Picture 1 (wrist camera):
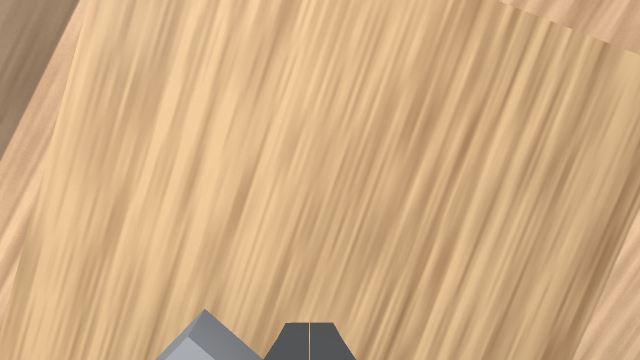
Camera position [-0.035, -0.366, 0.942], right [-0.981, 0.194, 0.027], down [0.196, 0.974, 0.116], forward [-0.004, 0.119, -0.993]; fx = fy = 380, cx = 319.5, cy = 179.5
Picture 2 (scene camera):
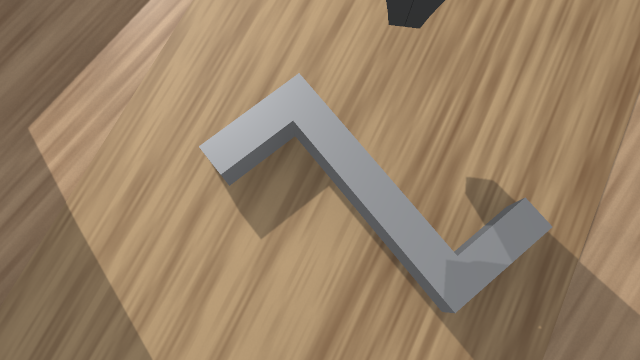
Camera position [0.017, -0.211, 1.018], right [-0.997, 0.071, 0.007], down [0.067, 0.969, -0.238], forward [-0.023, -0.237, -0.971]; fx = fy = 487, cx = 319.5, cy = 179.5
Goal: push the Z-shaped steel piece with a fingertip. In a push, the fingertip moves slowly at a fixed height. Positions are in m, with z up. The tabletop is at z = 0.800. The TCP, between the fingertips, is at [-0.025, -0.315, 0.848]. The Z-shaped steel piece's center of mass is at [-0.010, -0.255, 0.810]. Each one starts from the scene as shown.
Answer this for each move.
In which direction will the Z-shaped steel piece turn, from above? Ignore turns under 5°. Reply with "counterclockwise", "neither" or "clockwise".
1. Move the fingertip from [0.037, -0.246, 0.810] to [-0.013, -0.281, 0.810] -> clockwise
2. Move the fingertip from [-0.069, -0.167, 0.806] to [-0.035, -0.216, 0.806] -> neither
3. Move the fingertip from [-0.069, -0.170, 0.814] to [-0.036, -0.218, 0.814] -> neither
